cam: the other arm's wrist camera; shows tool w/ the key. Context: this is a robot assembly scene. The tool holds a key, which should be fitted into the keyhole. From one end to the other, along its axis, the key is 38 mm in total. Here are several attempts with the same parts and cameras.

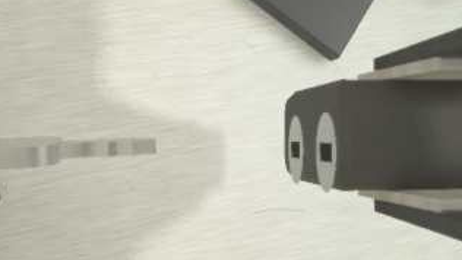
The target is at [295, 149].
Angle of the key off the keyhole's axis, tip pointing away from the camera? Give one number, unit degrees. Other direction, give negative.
0

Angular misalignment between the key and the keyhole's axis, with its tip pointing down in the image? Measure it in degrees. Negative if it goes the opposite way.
-2

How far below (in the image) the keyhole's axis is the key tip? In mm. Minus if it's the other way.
-1.1
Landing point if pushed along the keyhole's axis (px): [297, 144]

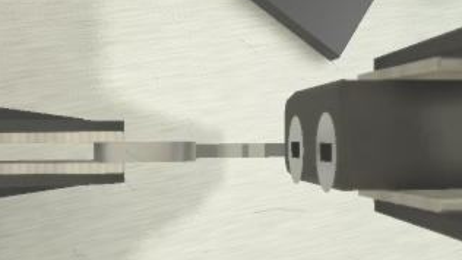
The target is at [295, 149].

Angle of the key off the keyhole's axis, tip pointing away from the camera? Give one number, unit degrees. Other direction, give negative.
0

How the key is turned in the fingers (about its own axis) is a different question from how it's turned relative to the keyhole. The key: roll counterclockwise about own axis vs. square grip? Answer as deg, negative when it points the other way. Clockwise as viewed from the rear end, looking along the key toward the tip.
0

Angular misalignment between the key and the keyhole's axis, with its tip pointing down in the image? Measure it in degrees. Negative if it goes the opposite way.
0

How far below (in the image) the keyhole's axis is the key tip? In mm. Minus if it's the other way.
0.0
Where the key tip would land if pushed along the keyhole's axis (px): [295, 149]

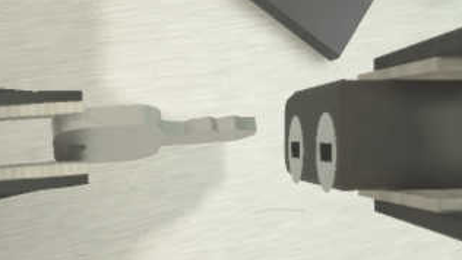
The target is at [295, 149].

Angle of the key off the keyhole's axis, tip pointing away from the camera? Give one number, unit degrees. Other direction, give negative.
5

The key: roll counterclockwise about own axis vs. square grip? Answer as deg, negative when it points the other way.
20

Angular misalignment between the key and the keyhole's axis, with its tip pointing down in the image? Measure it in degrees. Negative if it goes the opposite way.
-4

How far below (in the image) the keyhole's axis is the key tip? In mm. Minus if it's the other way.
-4.8
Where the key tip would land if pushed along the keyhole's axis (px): [304, 125]

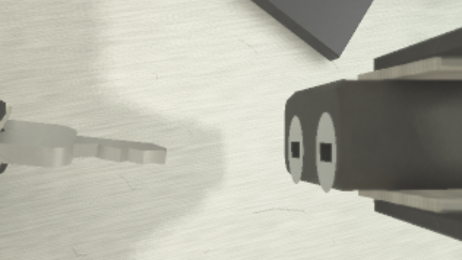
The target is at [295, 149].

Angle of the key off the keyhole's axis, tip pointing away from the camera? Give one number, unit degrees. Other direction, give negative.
0

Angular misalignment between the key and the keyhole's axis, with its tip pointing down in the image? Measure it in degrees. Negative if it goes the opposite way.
6

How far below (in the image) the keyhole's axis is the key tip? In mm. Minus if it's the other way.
1.0
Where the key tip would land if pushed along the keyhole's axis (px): [292, 154]

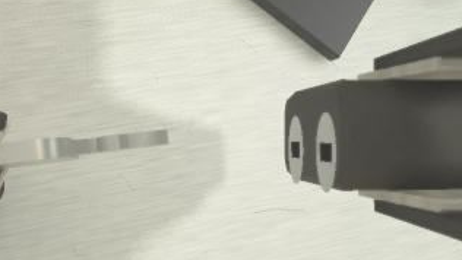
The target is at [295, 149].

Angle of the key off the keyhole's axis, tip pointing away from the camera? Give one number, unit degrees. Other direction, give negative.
-6

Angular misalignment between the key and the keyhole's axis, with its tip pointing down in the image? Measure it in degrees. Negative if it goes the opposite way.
-7

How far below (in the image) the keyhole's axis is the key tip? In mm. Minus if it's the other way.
-2.8
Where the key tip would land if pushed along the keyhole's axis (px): [300, 135]

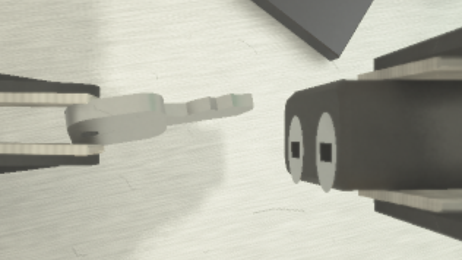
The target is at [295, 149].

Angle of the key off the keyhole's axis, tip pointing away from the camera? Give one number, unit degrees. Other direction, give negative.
0

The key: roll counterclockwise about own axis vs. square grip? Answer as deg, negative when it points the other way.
16

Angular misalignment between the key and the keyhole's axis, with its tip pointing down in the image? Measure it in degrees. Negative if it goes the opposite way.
-8

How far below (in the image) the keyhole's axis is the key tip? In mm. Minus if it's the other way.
-10.0
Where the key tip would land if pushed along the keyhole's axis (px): [290, 101]

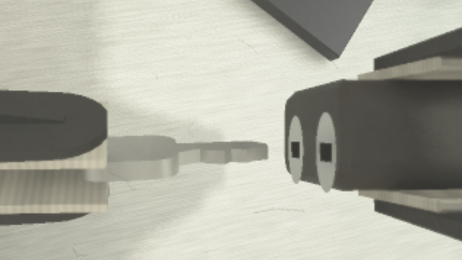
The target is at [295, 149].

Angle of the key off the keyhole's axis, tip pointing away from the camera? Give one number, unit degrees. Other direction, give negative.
0

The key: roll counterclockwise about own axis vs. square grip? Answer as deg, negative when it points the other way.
17

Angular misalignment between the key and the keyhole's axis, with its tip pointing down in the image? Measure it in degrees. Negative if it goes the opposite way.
-2

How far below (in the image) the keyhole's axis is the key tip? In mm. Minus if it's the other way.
0.2
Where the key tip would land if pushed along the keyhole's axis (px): [294, 151]

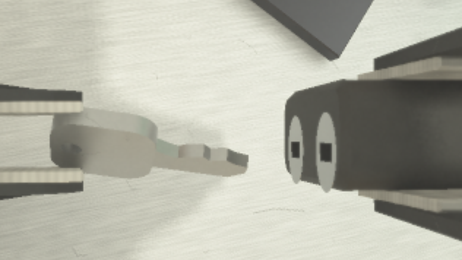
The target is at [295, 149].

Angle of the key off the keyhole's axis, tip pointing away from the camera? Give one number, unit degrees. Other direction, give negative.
1

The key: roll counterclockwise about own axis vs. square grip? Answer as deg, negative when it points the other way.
28

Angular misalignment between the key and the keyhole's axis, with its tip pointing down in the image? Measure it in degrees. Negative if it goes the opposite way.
8

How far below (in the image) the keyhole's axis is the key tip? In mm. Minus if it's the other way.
2.8
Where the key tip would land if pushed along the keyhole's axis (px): [300, 163]
